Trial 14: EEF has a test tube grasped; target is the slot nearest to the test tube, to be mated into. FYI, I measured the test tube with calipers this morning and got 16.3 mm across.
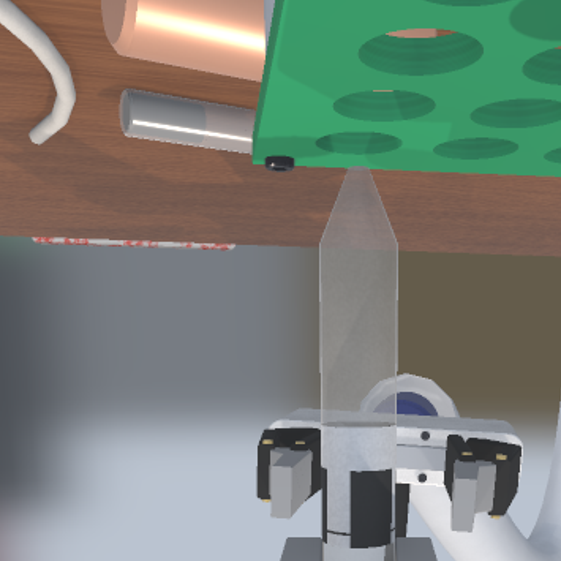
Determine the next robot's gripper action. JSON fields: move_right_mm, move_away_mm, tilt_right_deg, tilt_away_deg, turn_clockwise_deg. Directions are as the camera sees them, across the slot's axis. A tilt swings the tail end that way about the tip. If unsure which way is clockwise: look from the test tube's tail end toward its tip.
{"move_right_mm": 0.0, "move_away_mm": -0.4, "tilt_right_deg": 0, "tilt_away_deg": 0, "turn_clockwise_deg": 0}
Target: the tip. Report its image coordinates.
(358, 168)
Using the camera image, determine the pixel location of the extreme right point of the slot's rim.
(402, 143)
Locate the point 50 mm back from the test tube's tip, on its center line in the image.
(358, 419)
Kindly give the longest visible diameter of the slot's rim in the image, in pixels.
87 px
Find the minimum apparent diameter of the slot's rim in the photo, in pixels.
23 px
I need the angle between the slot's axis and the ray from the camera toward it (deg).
76 degrees
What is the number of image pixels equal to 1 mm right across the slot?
5.0
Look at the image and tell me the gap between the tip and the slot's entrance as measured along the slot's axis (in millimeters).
4.4 mm
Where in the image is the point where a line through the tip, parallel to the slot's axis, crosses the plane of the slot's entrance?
(358, 144)
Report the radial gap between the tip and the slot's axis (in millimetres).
0.4 mm
